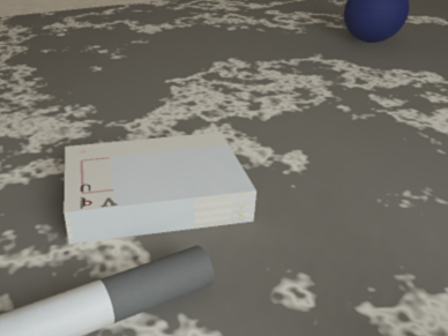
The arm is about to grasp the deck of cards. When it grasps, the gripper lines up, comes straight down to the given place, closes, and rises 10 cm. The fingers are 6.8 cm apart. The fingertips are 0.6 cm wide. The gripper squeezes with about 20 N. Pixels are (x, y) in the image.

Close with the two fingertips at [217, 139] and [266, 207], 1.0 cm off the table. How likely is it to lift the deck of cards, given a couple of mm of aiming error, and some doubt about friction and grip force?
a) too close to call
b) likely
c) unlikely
a
